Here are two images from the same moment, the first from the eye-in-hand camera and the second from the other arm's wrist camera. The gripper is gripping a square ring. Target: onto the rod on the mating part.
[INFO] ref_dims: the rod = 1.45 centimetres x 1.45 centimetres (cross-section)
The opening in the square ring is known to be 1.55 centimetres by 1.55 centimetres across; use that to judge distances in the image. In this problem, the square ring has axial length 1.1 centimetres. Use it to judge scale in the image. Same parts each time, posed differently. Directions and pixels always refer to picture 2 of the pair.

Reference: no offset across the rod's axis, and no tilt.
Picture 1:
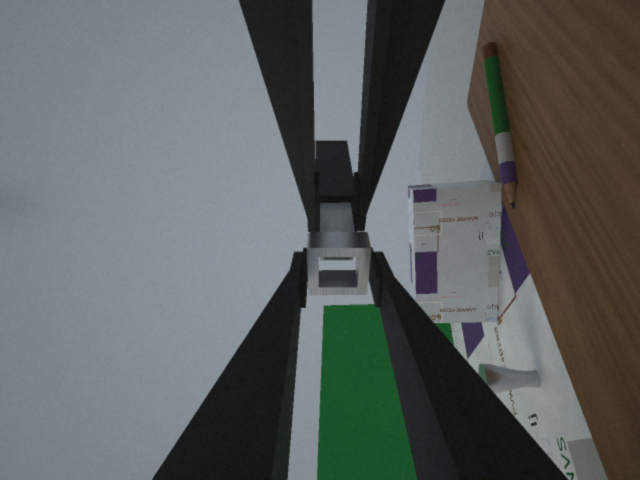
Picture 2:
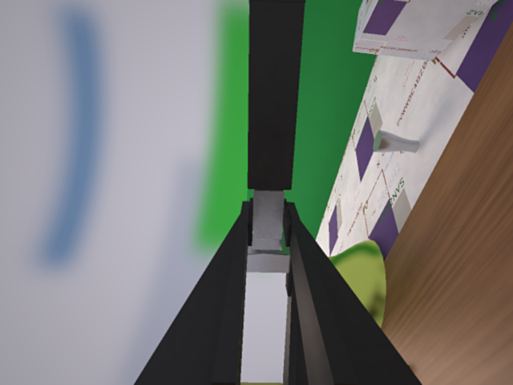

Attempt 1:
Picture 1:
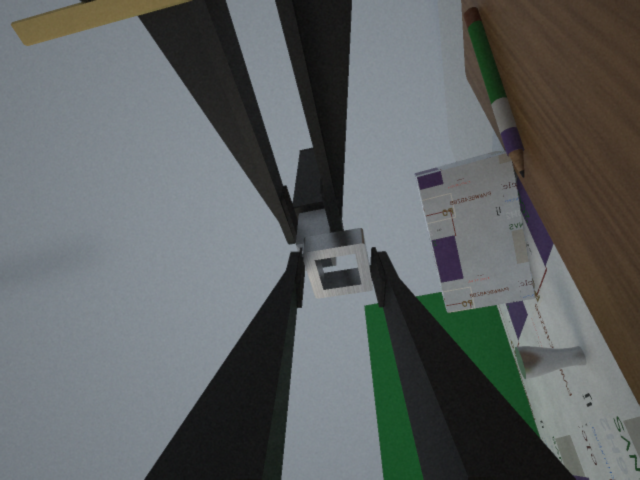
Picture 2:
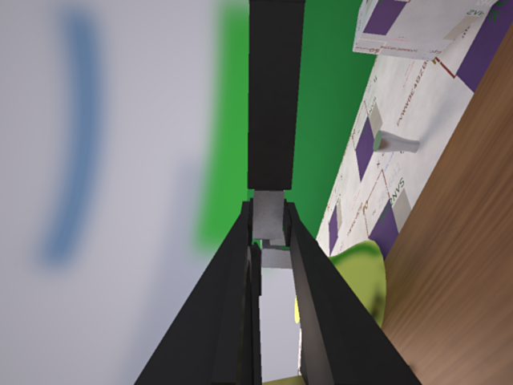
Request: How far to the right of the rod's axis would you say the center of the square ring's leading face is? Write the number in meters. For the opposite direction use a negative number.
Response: 0.0093
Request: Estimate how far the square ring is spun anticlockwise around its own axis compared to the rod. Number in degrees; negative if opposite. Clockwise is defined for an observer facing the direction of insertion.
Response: 0
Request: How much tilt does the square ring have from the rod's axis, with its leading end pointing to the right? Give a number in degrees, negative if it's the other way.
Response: 2
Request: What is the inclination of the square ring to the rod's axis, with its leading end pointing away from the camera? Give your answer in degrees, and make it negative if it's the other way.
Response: 1

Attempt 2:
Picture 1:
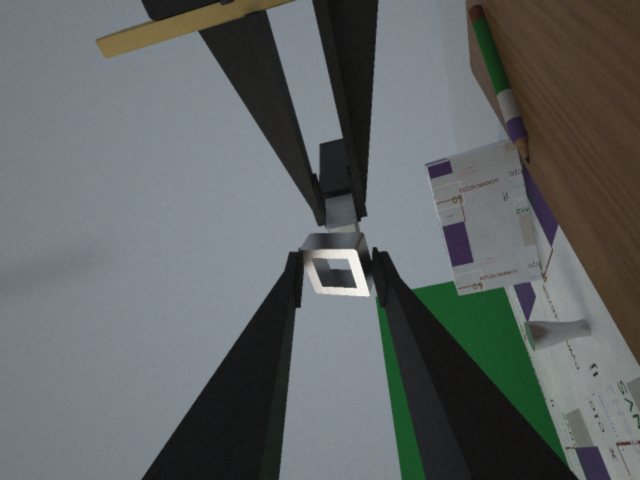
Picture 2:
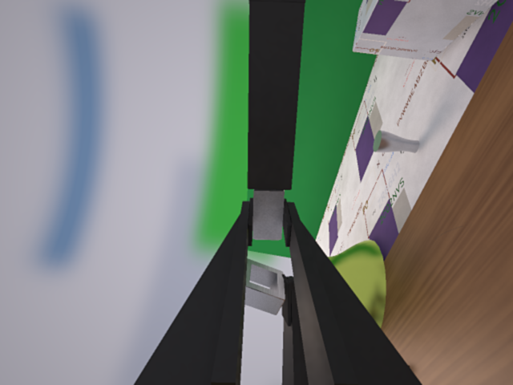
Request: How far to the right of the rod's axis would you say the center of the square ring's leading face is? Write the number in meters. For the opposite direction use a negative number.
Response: -0.0004
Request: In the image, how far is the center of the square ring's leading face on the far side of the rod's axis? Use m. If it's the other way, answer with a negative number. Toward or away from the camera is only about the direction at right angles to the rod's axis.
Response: -0.0065
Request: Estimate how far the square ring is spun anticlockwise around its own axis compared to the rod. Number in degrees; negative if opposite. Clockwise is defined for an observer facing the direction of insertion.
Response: 2
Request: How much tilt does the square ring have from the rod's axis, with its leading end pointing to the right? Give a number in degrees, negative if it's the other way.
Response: 21

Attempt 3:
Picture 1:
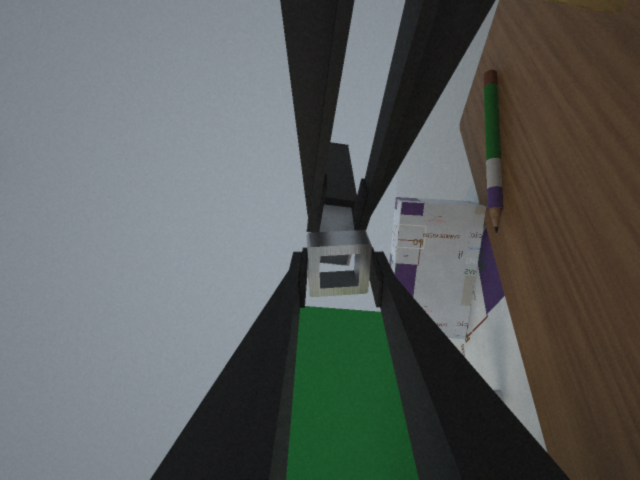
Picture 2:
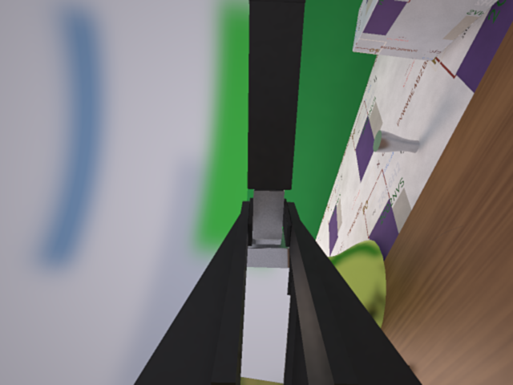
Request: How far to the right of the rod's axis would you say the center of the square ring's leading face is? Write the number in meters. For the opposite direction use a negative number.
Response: 0.0003
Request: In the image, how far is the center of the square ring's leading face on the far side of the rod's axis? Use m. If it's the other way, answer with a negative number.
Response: 0.0000
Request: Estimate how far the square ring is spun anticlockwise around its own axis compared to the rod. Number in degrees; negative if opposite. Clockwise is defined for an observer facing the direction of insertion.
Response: 8
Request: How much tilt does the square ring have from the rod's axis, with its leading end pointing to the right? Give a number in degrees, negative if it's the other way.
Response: -5
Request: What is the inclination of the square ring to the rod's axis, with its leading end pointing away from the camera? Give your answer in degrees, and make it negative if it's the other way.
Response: 4

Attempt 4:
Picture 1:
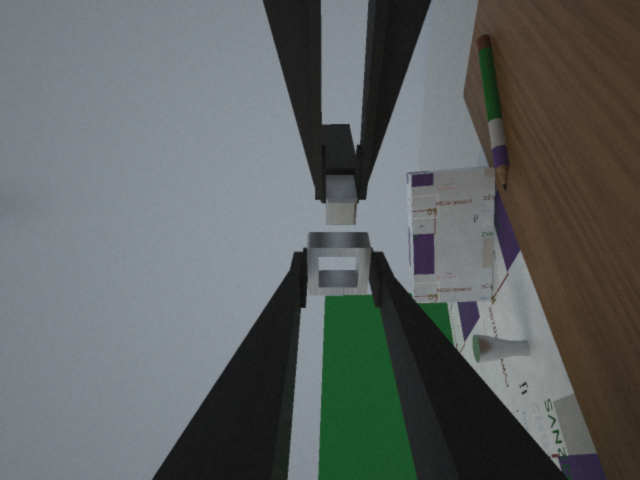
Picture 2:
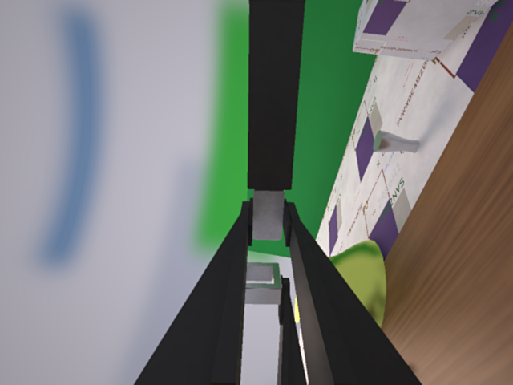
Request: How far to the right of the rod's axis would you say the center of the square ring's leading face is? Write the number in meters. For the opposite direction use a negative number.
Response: -0.0030
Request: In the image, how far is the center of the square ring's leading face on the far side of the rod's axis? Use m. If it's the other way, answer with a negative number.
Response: 0.0032
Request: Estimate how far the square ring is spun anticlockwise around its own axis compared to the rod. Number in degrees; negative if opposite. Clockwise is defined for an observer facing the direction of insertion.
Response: 0
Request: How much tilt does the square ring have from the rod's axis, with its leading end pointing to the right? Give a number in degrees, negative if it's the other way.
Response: 0
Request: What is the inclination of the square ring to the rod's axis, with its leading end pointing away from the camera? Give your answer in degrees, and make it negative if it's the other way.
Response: 0
